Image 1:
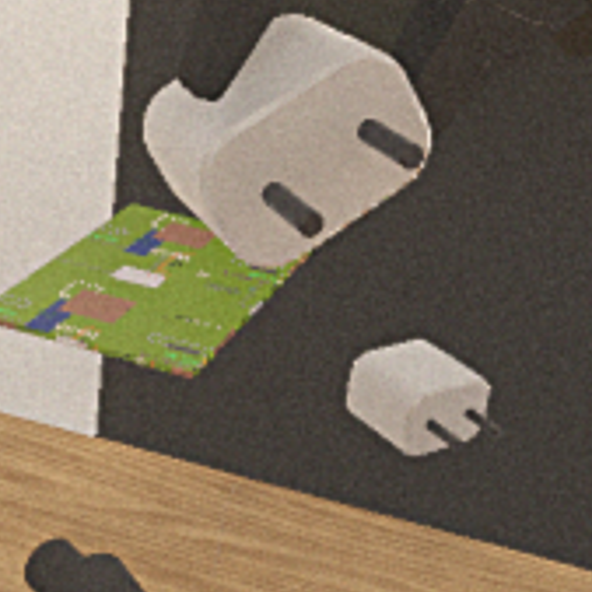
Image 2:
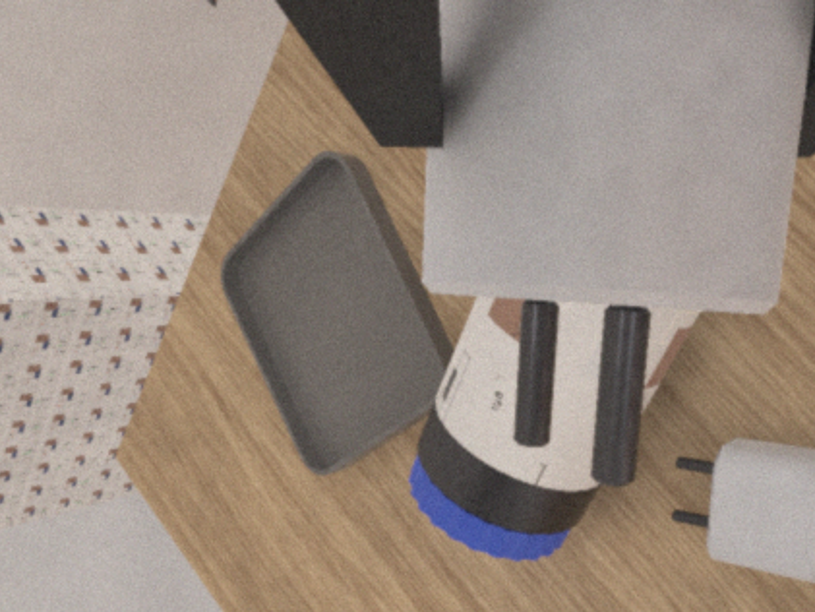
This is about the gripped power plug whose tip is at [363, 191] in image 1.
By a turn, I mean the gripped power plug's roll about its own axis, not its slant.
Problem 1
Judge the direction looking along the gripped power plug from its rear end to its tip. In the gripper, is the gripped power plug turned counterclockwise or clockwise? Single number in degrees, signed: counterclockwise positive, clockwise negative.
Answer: 19.4

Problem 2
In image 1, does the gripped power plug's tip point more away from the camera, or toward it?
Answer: toward

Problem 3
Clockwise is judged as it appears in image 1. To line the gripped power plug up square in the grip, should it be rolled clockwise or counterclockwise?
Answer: counterclockwise
